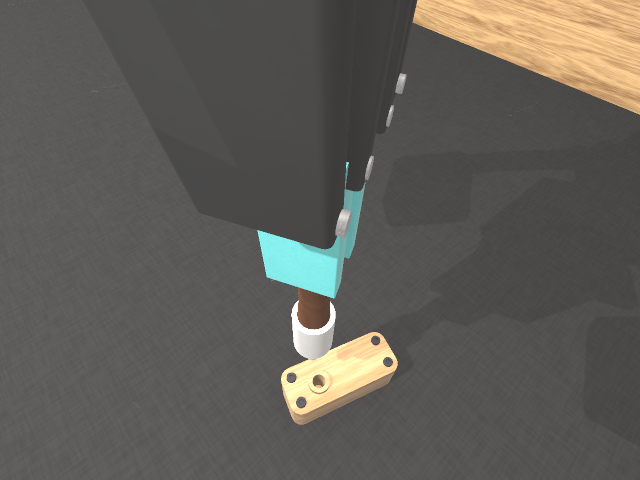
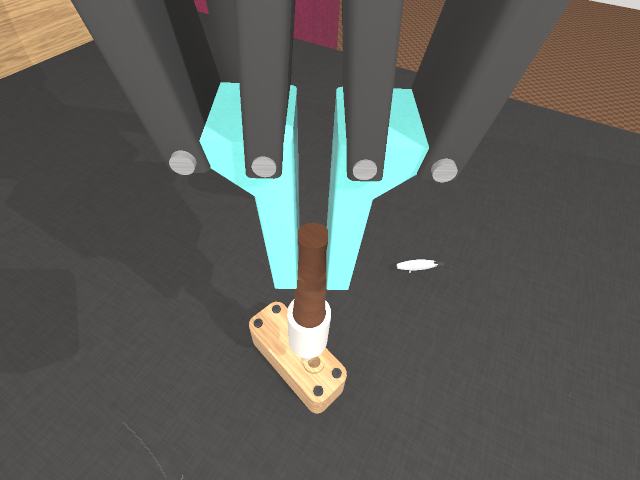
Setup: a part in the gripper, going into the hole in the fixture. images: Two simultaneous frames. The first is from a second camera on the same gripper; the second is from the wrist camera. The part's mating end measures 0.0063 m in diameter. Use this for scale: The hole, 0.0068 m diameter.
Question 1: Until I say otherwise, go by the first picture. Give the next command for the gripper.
Shift the part 4 mm right and 5 mm towards the camera. Then guide it straight in.
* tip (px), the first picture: [312, 354]
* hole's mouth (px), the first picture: [319, 381]
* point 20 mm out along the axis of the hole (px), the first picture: [320, 367]
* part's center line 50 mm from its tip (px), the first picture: [313, 303]
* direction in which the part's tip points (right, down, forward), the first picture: [-0.03, 0.63, 0.78]
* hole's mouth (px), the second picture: [314, 361]
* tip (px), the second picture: [307, 354]
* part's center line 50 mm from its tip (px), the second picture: [309, 301]
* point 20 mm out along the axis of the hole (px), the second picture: [314, 346]
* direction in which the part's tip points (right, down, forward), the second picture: [-0.05, 0.64, 0.77]
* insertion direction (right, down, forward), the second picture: [-0.03, 0.64, 0.77]
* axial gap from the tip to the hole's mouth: 23 mm
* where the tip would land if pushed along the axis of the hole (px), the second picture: [306, 371]
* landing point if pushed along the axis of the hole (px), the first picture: [311, 371]
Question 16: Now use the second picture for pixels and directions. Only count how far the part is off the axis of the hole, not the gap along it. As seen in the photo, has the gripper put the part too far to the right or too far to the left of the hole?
It has put it too far to the left.
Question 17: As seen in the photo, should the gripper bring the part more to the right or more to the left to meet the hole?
It should bring it more to the right.
